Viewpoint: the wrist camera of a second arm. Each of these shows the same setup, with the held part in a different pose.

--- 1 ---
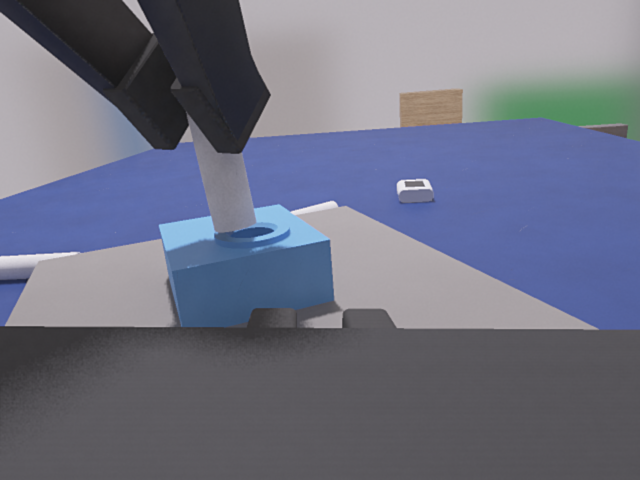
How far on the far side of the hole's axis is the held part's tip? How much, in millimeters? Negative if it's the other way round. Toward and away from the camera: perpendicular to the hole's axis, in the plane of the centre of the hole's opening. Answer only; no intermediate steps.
-1

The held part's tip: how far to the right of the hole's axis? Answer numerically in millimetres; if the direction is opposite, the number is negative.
-6

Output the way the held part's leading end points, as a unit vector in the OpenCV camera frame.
[0.17, 0.95, 0.26]

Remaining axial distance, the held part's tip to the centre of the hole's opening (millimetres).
3 mm

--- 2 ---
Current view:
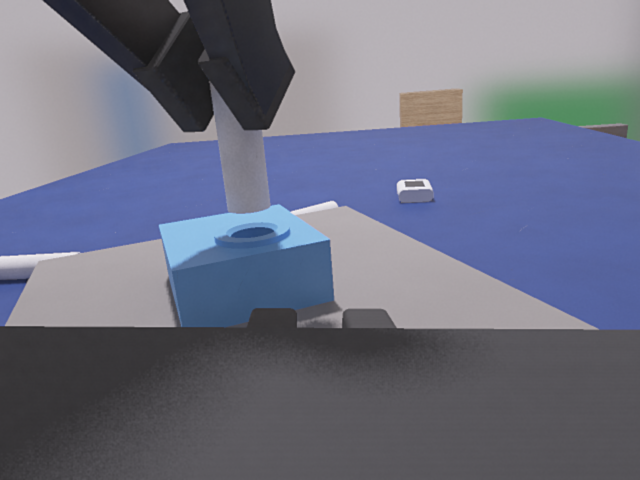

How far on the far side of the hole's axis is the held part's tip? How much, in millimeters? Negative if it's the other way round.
0

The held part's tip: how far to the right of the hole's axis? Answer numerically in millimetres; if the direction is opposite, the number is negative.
0

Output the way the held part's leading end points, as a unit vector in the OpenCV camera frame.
[0.08, 0.94, 0.32]

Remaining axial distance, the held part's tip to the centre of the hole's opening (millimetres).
8 mm

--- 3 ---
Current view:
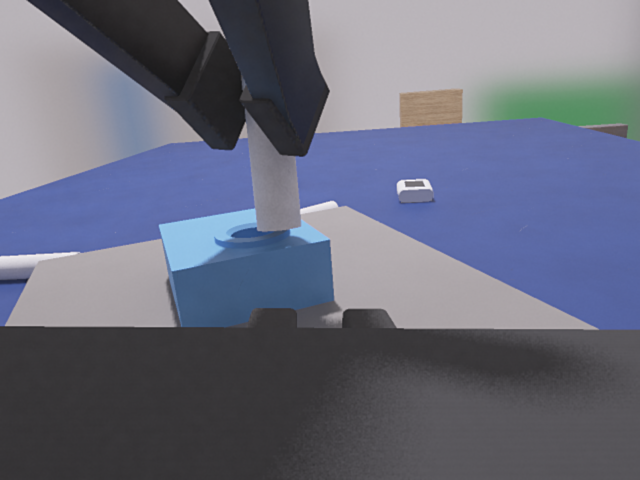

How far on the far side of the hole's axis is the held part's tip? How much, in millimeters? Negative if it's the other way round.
-10

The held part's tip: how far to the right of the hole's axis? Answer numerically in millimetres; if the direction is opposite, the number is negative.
10

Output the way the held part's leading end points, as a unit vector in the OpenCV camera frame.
[0.09, 0.99, 0.13]

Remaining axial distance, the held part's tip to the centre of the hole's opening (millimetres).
3 mm

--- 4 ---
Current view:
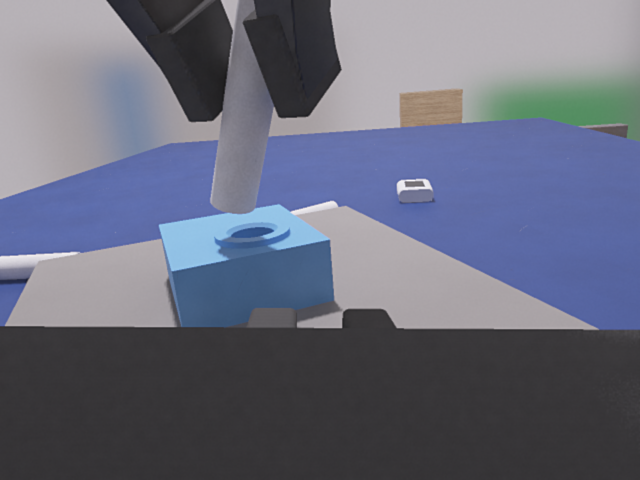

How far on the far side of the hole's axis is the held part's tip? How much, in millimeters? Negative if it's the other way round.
-6

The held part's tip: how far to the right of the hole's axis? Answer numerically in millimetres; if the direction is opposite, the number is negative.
-5

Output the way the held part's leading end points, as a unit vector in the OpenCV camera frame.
[-0.22, 0.86, 0.46]

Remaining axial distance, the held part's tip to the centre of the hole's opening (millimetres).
12 mm
